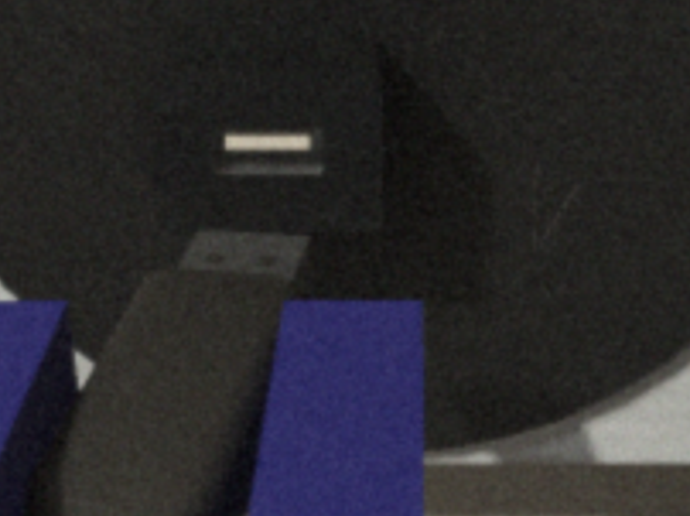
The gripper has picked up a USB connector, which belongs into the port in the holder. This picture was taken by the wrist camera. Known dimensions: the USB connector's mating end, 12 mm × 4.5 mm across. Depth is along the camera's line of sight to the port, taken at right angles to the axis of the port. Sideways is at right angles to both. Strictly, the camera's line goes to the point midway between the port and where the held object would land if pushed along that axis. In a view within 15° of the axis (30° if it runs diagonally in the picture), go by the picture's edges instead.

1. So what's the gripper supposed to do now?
Swing the USB connector's rear end 3 degrees to the right and 15 degrees toward the viewer, pivoting on its tip. Shift the USB connector 2.6 mm to the left and 5.0 mm toward the viewer. Then slide it straight in.
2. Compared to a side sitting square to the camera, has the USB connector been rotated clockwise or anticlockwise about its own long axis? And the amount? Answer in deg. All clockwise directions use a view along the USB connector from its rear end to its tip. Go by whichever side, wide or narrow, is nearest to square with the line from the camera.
Anticlockwise, 26 degrees
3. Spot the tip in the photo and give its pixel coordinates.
x=256, y=251
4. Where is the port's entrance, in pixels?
x=267, y=151
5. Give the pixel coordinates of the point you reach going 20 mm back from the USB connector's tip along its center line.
x=205, y=358
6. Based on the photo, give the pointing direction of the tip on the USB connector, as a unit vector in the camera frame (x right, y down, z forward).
[0.15, -0.59, 0.79]
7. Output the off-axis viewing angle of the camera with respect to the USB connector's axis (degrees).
33 degrees
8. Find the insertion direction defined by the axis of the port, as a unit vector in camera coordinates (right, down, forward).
[0.00, -0.40, 0.91]
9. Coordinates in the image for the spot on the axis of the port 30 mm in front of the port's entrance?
x=238, y=223
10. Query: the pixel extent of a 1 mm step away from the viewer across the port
8.5
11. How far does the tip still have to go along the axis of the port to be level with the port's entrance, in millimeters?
Unclear from nearly end-on: roughly 17 to 35 mm. A side view would settle it.
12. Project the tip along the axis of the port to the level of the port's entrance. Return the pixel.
x=273, y=199
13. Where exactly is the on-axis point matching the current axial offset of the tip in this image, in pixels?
x=248, y=198
